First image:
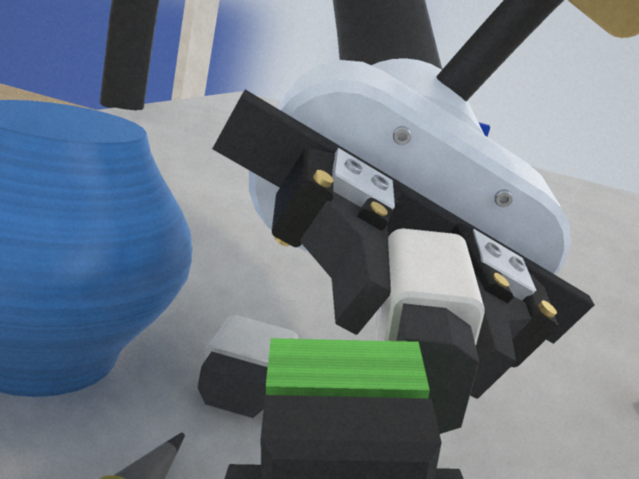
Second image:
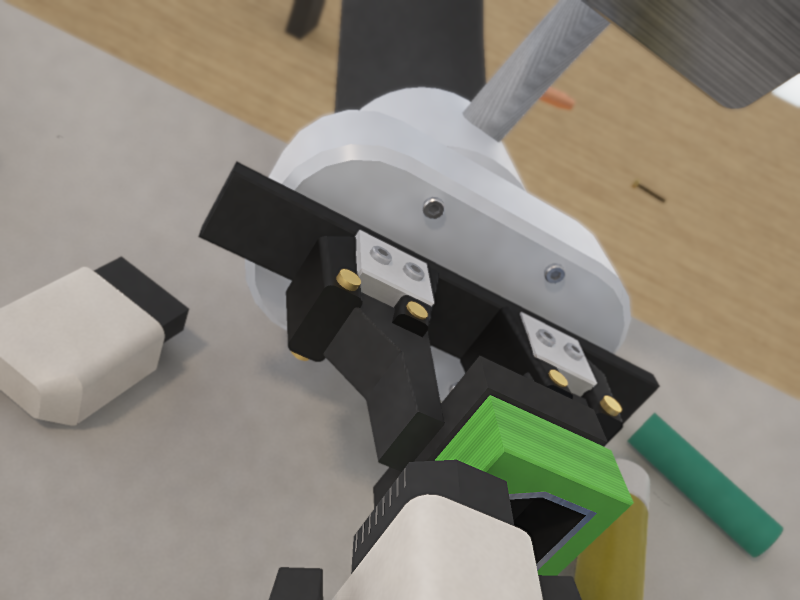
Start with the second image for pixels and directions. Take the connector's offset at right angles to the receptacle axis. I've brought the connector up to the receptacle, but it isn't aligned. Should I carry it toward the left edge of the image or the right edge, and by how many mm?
The right edge, 11.3 mm
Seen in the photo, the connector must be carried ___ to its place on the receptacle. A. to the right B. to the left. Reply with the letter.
A
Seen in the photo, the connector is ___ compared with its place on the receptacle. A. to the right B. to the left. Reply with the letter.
B
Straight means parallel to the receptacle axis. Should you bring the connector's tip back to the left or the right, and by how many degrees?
The left, 3°
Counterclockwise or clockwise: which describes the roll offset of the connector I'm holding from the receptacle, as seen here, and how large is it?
Counterclockwise, 2°.
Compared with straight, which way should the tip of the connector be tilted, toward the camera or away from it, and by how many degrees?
Toward the camera, 3°
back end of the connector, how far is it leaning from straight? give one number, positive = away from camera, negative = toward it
-3°
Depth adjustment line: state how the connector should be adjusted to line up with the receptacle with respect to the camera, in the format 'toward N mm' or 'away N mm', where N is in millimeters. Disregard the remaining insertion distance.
away 13.8 mm
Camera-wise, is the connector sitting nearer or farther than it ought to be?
nearer
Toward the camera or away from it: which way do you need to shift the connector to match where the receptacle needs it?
Away
